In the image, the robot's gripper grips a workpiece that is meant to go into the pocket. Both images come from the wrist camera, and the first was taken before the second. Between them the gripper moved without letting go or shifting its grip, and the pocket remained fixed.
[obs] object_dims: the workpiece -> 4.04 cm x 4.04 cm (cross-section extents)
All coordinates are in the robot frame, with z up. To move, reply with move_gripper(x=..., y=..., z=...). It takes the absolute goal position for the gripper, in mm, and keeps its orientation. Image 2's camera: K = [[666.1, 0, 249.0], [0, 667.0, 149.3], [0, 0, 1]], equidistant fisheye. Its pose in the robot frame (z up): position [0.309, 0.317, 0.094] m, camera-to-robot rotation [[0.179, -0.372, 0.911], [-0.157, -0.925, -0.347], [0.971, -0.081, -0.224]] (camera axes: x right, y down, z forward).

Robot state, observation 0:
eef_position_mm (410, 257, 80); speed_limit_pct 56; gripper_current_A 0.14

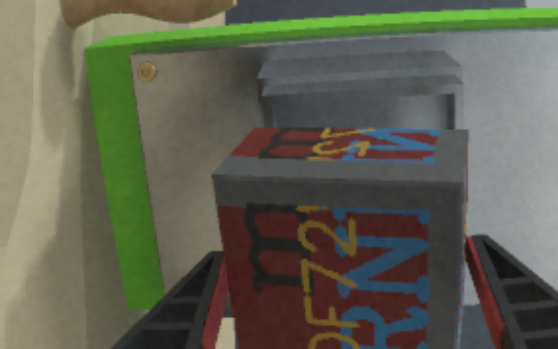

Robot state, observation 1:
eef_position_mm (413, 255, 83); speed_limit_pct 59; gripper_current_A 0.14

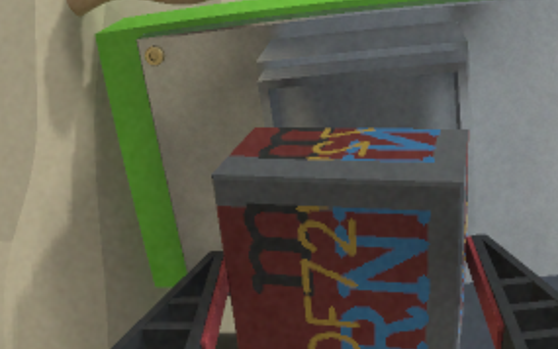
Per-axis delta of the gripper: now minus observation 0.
(3, -2, 3)

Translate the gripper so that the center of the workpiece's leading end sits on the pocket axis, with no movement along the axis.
move_gripper(x=413, y=252, z=84)

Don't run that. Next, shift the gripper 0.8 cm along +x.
move_gripper(x=421, y=255, z=83)
